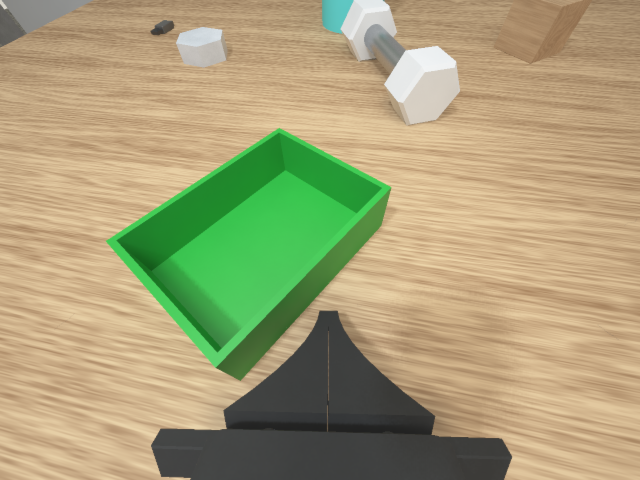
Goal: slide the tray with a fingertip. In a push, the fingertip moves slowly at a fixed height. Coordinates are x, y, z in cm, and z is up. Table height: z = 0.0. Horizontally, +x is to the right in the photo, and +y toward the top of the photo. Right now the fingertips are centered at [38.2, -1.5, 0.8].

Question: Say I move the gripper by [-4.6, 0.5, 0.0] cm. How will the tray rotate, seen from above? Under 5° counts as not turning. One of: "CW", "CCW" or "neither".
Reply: CW

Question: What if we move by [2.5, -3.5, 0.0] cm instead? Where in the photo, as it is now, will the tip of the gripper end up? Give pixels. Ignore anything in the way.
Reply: [383, 397]

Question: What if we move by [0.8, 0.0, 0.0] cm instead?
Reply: [343, 322]

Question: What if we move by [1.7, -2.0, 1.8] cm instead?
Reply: [367, 354]
